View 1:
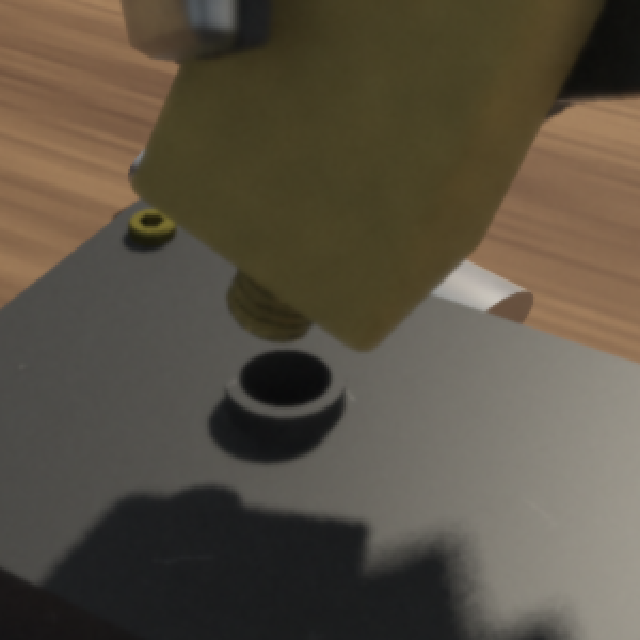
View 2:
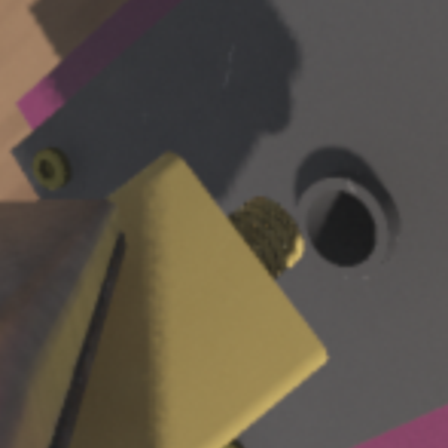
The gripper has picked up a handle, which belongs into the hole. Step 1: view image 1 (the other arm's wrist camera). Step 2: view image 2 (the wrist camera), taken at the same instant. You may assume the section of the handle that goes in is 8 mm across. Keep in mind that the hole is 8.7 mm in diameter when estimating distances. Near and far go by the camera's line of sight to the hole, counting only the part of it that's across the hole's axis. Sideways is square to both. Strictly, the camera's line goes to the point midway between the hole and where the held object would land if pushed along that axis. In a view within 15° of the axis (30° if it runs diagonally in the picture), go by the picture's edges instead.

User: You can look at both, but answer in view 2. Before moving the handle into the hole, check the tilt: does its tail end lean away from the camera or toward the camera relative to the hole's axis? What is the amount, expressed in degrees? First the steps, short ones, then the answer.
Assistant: If it were straight, the handle would be seen about 36° from end-on
It's seen about 56° from end-on
Its tail end leans 56 - 36 = 20° away from the camera, so its tip points toward the camera
Answer: away, 20 degrees

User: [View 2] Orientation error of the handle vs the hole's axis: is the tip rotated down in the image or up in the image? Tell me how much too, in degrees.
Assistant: up, 7 degrees

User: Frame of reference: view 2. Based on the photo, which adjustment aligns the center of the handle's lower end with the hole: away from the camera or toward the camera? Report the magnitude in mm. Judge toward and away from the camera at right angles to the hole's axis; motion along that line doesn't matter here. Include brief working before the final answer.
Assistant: View 2: tip at (275, 228), hole at (340, 228)
View 1: tip at (267, 312), hole at (285, 377)
Let g be the gap along the axis, d the offset away from view 2's camera, and s the offset downward in view 2
s ≈ -3.5 mm
In view 2 it looks 5.6 mm out along the axis: 0.55 g + 0.84 d + 0.02 s = 5.6
In view 1 it looks 5.6 mm out along the axis: 0.79 g - 0.34 d + 0.52 s = 5.6
Solving: g = 9.6 mm, d = 0.5 mm
Answer: toward, 0.5 mm
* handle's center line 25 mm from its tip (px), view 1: (387, 58)
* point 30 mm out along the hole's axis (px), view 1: (286, 66)
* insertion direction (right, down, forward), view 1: [0.05, 0.66, 0.75]
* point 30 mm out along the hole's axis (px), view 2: (175, 333)
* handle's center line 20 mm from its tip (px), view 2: (128, 345)
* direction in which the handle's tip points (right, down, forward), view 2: [0.61, -0.51, 0.61]
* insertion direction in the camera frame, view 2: [0.45, -0.28, 0.85]
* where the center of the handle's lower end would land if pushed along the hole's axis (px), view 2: (321, 202)
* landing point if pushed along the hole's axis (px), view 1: (268, 399)

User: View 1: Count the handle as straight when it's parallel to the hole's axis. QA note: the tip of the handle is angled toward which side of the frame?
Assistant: Left
